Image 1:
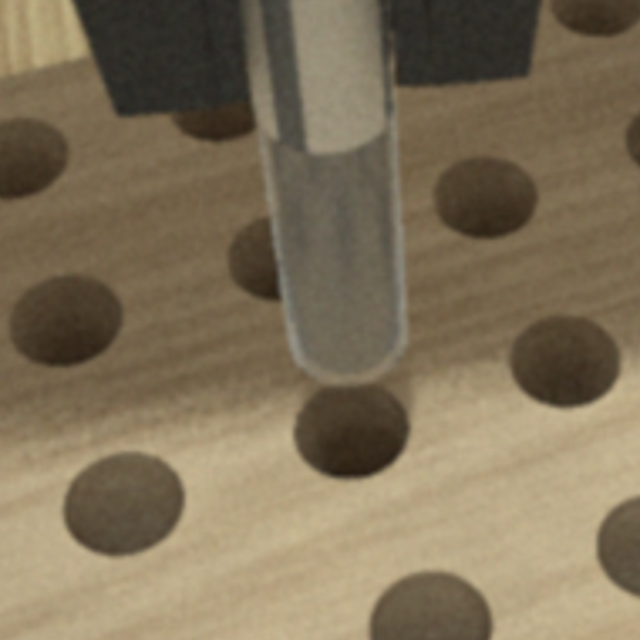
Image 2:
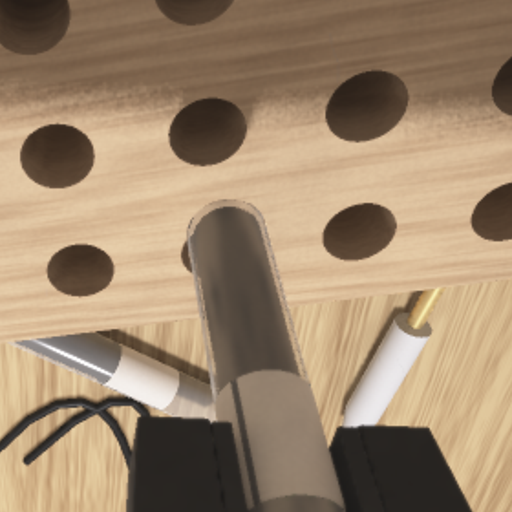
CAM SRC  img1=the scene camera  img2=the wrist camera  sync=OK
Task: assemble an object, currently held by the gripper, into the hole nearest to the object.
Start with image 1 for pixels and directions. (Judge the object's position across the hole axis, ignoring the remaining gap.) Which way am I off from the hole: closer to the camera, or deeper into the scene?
Closer to the camera.

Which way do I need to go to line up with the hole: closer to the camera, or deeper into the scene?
Deeper into the scene.

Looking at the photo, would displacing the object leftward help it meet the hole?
Yes
